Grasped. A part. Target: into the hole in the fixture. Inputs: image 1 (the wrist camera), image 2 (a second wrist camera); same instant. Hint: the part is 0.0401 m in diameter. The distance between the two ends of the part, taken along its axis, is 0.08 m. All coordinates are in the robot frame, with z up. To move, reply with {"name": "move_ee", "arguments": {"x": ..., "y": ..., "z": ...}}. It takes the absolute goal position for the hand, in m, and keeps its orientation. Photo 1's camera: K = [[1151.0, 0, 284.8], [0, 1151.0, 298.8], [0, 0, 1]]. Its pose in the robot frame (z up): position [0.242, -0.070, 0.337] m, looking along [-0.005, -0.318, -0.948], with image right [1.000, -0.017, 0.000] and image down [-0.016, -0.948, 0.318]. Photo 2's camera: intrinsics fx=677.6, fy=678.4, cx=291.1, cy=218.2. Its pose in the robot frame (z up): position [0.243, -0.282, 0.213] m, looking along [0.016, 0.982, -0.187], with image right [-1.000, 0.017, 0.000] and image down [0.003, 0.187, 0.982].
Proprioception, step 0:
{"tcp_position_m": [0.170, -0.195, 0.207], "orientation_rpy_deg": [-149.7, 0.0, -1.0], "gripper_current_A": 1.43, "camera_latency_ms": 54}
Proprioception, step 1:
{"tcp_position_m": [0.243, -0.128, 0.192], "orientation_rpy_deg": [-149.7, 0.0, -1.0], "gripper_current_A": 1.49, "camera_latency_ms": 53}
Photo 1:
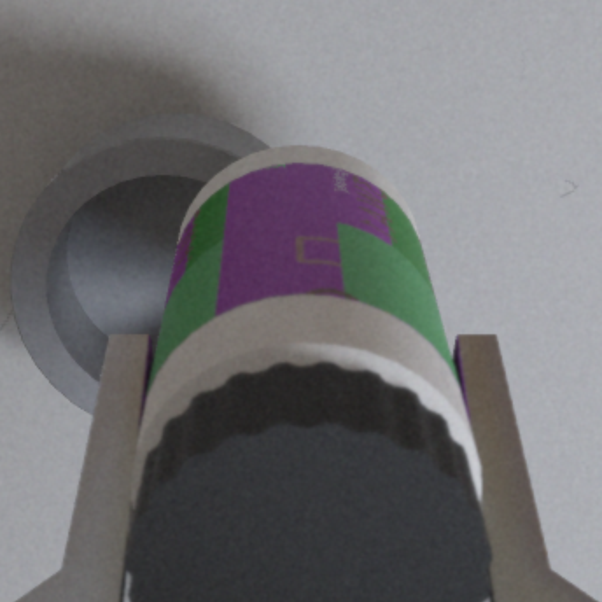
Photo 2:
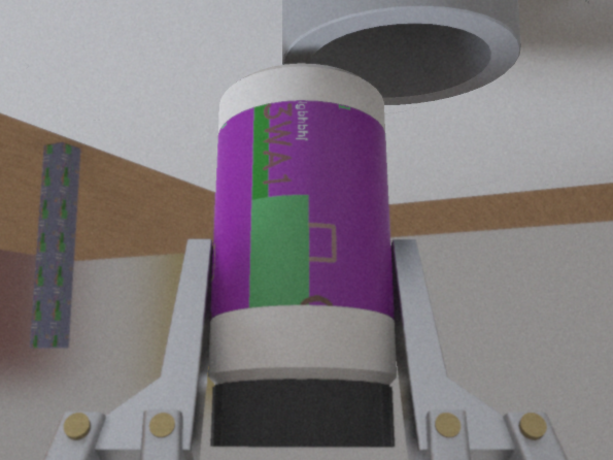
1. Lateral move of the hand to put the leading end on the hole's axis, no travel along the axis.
{"name": "move_ee", "arguments": {"x": 0.220, "y": -0.136, "z": 0.192}}
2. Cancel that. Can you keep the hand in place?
{"name": "move_ee", "arguments": {"x": 0.243, "y": -0.128, "z": 0.192}}
